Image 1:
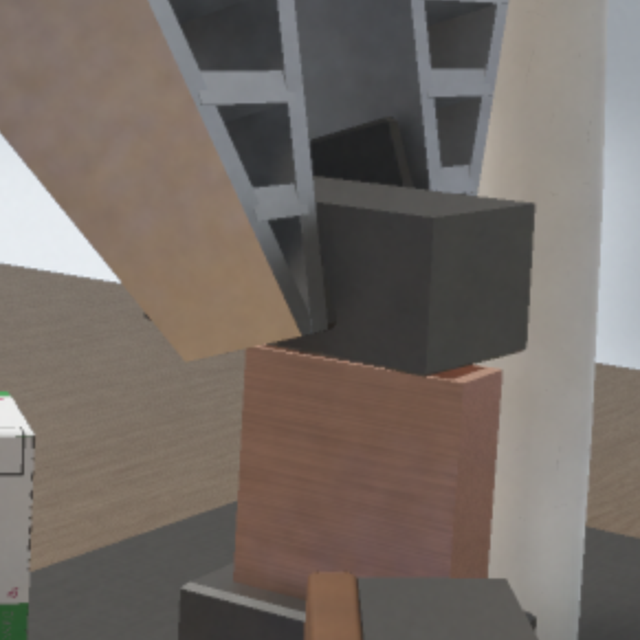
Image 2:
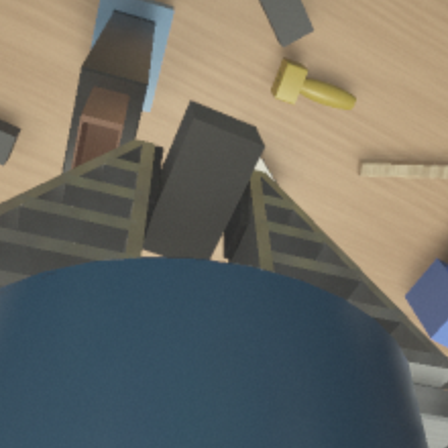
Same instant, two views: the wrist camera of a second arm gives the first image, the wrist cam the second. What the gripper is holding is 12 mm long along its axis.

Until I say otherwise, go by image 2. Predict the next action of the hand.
Roll the held cover 8 deg counterclockwise, as seen from its rear end. Shift the held cover 21.6 mm left and 3.8 mm away from the camera. Then slide it straight on.
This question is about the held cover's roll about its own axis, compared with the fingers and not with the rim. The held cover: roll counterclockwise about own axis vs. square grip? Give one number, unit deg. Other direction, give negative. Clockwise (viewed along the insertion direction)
-7
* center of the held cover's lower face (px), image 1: [330, 336]
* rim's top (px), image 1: [372, 357]
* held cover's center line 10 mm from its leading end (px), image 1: [335, 216]
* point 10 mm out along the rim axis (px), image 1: [379, 253]
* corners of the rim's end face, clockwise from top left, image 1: [246, 345], [291, 334], [503, 369], [463, 383]
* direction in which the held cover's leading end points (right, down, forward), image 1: [-0.03, 0.99, 0.14]
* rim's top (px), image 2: [92, 169]
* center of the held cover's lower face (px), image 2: [196, 174]
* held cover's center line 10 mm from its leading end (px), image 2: [199, 194]
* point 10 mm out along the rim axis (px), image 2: [86, 188]
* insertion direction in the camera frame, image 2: [-0.12, -0.45, 0.88]
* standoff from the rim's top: 5.7 mm
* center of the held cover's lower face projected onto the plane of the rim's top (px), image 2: [194, 164]
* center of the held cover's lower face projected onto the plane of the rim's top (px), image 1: [326, 403]
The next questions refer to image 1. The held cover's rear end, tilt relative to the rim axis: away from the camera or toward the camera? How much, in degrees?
toward, 1 deg
